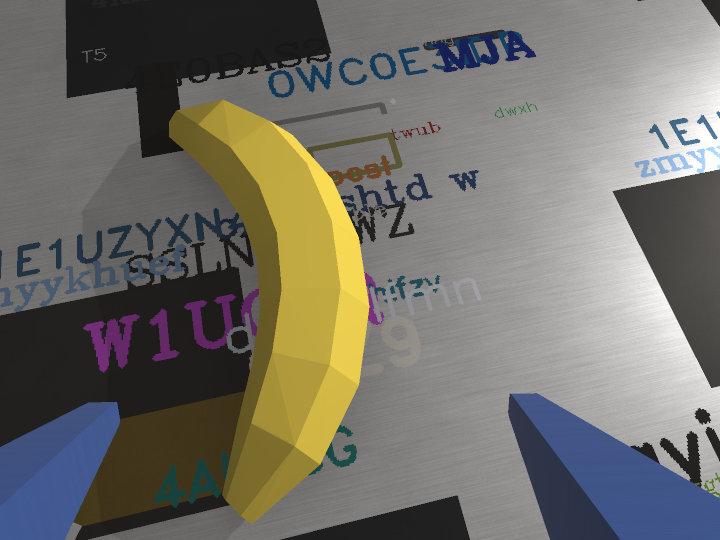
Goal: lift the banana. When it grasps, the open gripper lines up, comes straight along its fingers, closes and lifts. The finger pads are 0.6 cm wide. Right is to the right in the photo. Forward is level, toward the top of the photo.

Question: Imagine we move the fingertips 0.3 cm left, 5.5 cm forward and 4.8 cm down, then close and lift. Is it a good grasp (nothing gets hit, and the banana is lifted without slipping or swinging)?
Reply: Yes.

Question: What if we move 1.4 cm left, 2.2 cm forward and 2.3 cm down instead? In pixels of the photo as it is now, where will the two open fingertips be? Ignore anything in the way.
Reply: (111, 351) and (430, 345)

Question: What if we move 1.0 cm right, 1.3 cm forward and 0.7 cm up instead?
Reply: (162, 346) and (554, 338)

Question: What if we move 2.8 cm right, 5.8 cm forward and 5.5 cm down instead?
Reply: (285, 282) and (534, 277)

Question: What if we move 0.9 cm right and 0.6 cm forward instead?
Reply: (163, 387) and (545, 379)
